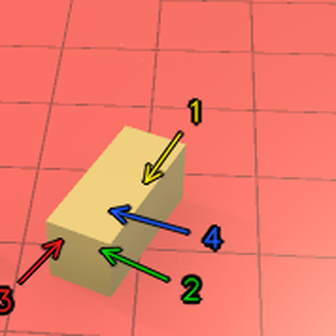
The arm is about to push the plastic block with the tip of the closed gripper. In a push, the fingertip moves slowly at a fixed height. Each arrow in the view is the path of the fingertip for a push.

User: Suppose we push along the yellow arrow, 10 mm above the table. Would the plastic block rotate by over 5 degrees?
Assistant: No
